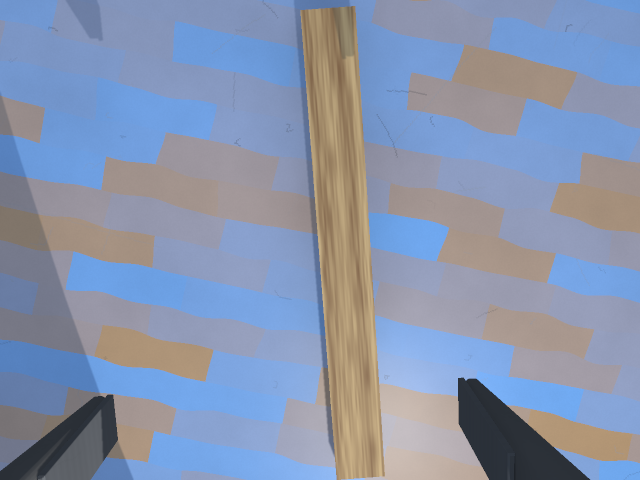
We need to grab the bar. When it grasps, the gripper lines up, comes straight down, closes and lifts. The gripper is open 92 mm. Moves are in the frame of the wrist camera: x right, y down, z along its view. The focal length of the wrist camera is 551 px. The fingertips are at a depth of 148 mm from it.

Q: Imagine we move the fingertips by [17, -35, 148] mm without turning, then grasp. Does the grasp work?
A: Yes

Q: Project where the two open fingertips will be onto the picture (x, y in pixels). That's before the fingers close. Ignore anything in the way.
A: [250, 262] and [421, 254]

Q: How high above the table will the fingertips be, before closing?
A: 14 mm

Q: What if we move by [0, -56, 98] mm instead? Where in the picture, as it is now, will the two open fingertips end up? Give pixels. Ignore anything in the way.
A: [197, 219] and [403, 210]

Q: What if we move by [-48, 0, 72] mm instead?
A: [63, 359] and [294, 348]
